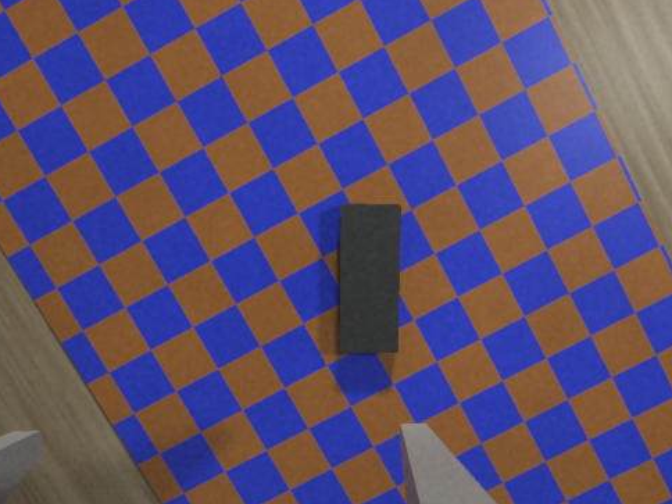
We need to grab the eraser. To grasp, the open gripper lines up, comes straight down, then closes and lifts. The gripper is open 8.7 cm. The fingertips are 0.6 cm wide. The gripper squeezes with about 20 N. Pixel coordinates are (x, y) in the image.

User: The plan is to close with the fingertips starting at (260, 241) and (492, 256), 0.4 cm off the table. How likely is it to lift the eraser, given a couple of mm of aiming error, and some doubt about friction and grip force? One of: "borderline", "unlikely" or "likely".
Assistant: likely
